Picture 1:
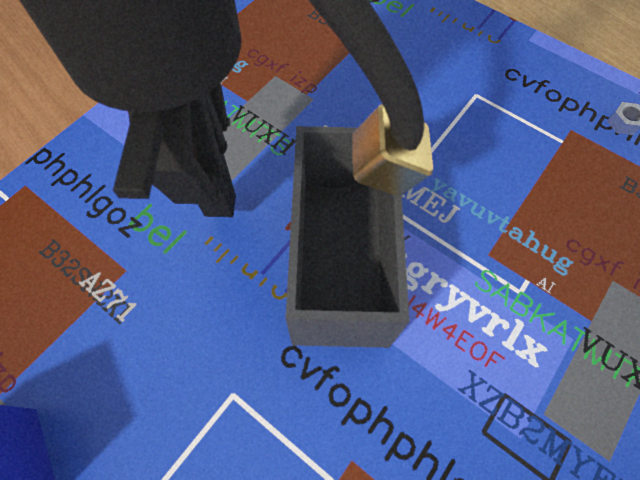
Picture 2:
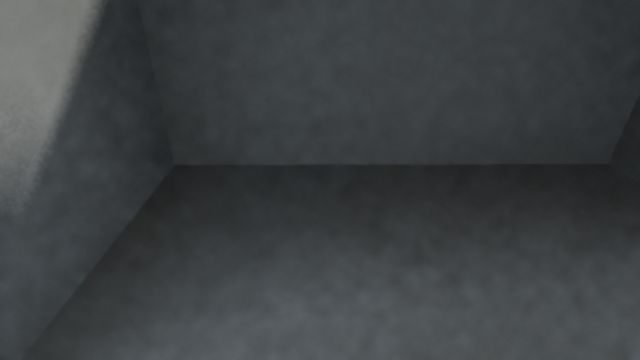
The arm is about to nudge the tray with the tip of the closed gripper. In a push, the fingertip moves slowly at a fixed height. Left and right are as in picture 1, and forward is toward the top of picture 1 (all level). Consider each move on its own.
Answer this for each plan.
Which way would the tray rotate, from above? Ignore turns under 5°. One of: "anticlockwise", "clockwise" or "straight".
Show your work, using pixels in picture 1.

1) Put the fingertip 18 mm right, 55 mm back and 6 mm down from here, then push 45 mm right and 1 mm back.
Center of mass: (343, 242)
Path: (245, 296) to (324, 298)
Looking along the push, its line passes 27 mm right of the center of mass.
Pushing on the right turns it counterclockwise.
Answer: anticlockwise

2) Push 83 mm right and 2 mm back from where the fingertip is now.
Center of mass: (343, 242)
Path: (220, 205) to (358, 209)
Looking along the push, its line passes 28 mm left of the center of mass.
Pushing on the left turns it clockwise.
Answer: clockwise
